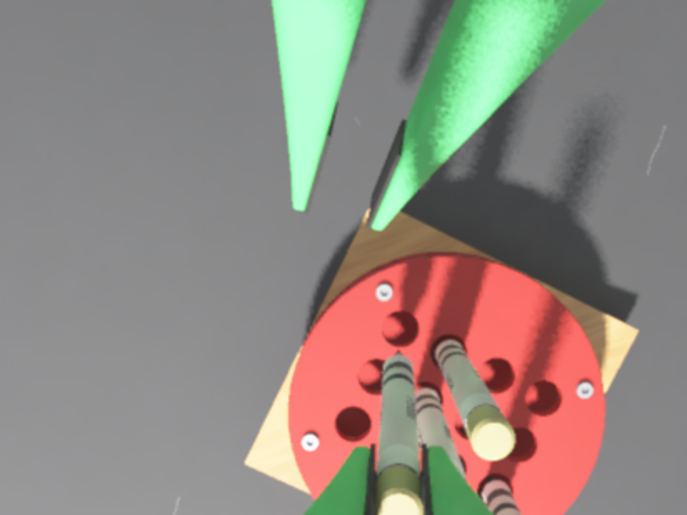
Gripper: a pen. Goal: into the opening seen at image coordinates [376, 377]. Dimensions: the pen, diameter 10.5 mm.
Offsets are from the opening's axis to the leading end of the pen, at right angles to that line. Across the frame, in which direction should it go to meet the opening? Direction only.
left

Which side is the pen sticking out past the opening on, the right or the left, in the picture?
right

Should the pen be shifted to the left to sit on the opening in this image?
Yes

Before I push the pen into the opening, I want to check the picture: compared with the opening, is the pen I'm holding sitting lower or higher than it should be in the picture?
higher

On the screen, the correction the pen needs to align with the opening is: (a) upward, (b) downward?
(b) downward

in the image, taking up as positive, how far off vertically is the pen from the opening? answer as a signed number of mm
+10 mm

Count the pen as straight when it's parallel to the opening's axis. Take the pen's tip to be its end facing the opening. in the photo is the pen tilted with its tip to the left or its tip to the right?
right

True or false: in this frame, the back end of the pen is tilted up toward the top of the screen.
False

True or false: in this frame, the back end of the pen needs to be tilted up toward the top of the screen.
True
